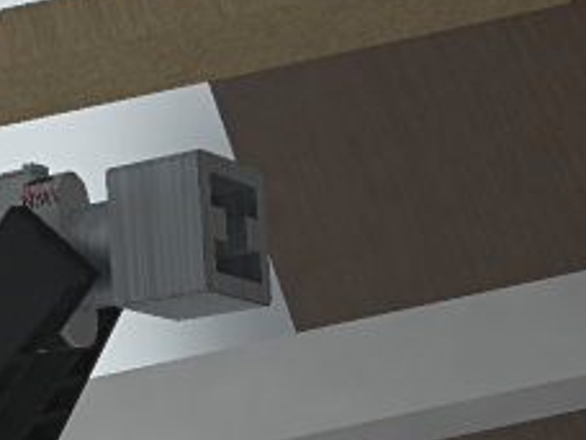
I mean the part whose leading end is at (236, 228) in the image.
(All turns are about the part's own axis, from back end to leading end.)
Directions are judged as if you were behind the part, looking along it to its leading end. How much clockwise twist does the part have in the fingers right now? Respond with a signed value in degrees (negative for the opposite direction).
-11
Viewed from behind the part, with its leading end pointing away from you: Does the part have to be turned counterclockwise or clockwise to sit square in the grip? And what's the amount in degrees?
11° clockwise
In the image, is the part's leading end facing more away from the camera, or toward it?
Toward
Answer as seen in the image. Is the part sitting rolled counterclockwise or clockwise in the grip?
Clockwise
